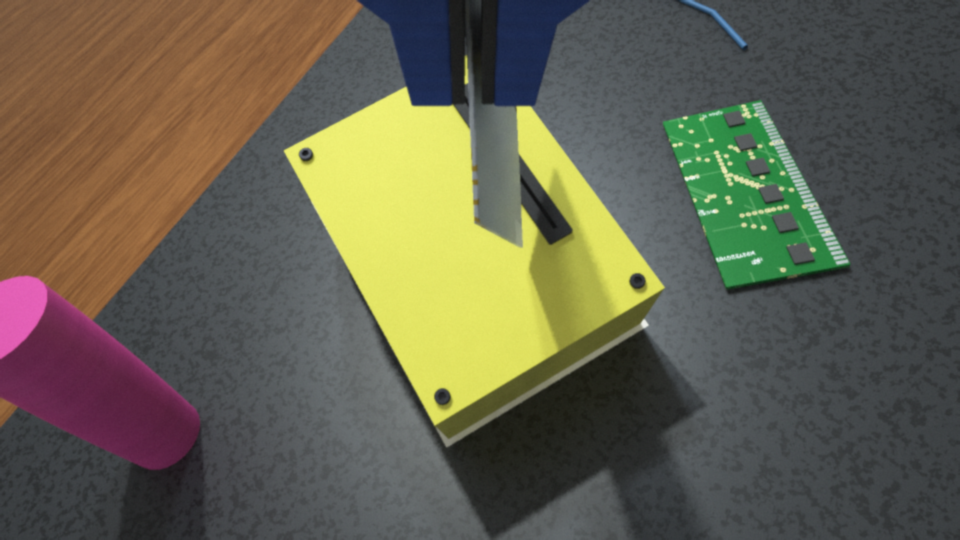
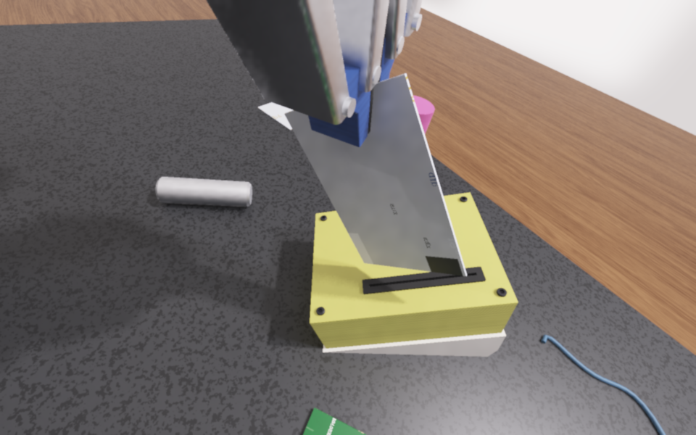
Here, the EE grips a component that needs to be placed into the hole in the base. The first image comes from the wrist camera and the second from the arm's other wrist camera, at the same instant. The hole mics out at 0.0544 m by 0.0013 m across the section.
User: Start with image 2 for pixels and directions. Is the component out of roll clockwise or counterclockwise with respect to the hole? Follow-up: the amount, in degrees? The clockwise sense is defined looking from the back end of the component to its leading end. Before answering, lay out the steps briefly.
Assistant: Across its leading end, its midline runs from [366, 263] to [463, 275]
Matched to the hole, that would run from [360, 282] to [463, 253]
So it's rolled about 30° clockwise
Answer: 30° clockwise
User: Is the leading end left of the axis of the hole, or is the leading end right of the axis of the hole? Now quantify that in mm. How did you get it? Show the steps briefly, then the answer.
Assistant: Leading end at [409, 268], hole at [421, 279]
Gap along the axis ≈ 11.9 mm
Pushed straight in, it lands at [410, 281]
Its miss has a component of 11.8 px left
Scale that way ≈ 2.0 px/mm
Offset = 11.8 / 2.0 = 5.9 mm
Answer: 5.9 mm left
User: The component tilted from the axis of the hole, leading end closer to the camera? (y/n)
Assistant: yes
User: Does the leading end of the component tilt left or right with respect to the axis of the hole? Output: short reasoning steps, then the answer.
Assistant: Leading end at [409, 268]
50 mm back along its center line: [372, 183]
If it were straight, that would be at [407, 195]
The difference has a component of 36.8 px left
At about 2.63 px/mm, that's 36.8 / 2.63 = 14.0 mm
Its back end leans asin(14.0 / 50) = 16° that way, so its leading end points right
Answer: right
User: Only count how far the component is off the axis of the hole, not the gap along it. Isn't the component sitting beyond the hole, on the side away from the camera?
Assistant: No
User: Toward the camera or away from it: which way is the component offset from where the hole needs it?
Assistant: Toward
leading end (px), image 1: [517, 153]
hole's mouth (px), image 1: [507, 158]
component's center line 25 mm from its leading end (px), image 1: [508, 134]
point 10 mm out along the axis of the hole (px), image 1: [506, 141]
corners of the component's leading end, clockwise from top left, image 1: [511, 64], [514, 64], [522, 243], [519, 243]
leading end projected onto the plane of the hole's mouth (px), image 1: [517, 173]
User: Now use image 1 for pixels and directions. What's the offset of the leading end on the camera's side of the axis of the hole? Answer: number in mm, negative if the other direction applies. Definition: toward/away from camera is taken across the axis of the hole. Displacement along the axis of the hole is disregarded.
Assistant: +5.2
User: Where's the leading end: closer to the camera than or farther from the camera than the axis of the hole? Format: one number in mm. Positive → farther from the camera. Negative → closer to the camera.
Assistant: -5.2
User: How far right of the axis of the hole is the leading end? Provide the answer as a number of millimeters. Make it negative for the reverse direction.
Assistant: +3.0
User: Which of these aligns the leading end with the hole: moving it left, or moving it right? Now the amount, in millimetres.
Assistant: 3.0 mm left
